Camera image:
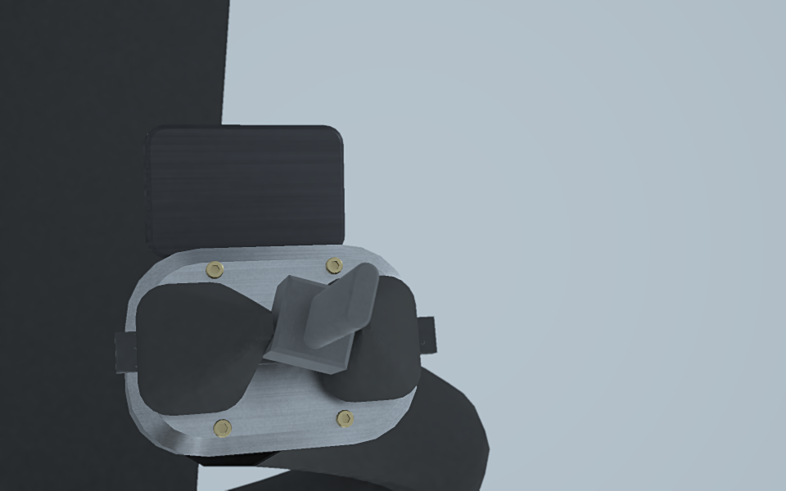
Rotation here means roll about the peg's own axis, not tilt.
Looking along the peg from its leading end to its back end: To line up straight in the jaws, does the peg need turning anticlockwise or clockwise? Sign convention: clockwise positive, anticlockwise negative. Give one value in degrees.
-17

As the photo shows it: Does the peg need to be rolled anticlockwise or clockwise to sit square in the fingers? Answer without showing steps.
anticlockwise

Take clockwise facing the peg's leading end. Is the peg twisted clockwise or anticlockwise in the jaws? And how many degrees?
clockwise, 17 deg
